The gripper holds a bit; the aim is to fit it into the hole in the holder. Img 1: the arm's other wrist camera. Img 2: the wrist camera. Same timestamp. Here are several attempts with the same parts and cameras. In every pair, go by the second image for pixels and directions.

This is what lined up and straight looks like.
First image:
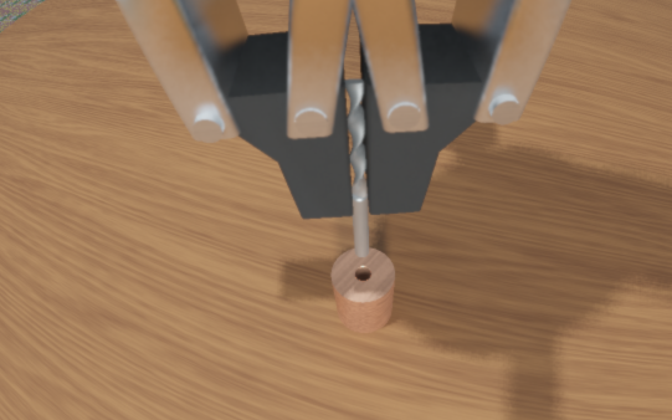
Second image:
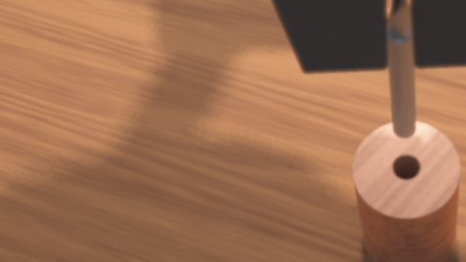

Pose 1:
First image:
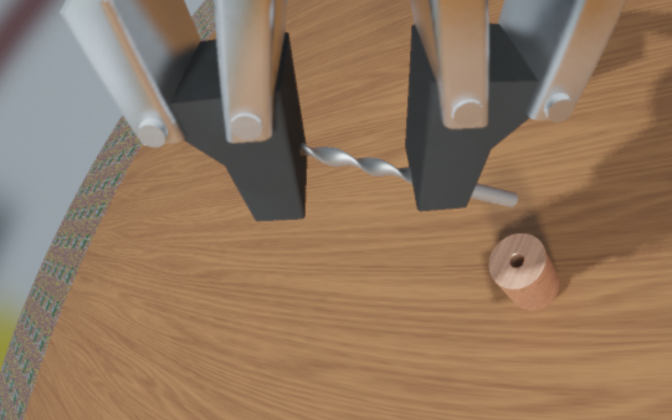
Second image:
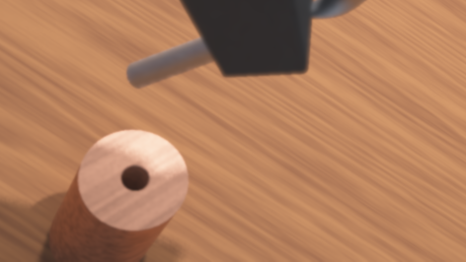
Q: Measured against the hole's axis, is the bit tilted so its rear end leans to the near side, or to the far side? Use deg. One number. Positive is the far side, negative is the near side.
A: 8
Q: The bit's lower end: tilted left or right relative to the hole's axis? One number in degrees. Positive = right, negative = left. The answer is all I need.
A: -33
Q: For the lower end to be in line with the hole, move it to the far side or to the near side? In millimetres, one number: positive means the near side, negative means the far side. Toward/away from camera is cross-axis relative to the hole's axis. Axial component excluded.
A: -2.5
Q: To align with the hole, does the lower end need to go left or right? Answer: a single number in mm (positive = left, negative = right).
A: -7.5
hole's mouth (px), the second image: (135, 177)
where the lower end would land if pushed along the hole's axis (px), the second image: (85, 171)
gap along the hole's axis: 28.5 mm

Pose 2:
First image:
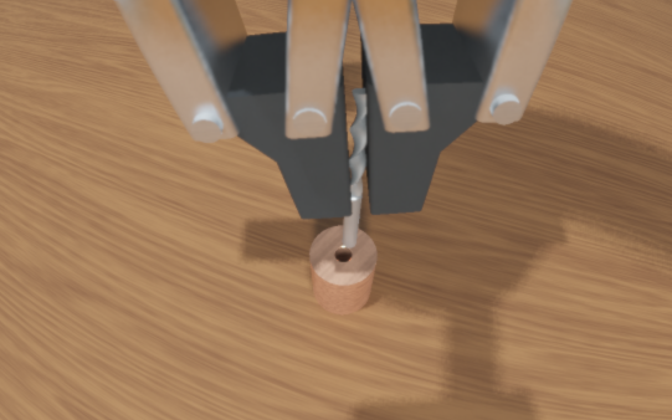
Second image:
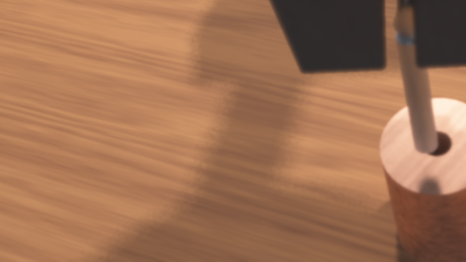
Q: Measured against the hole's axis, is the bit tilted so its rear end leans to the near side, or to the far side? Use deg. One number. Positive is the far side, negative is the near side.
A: 2
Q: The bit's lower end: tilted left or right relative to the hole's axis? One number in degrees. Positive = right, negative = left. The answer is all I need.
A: 0
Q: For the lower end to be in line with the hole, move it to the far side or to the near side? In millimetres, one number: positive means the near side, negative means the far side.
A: -2.0
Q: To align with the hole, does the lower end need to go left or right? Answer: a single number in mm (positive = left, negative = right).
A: -1.6
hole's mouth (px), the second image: (436, 143)
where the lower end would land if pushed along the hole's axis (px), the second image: (427, 155)
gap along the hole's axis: 2.6 mm
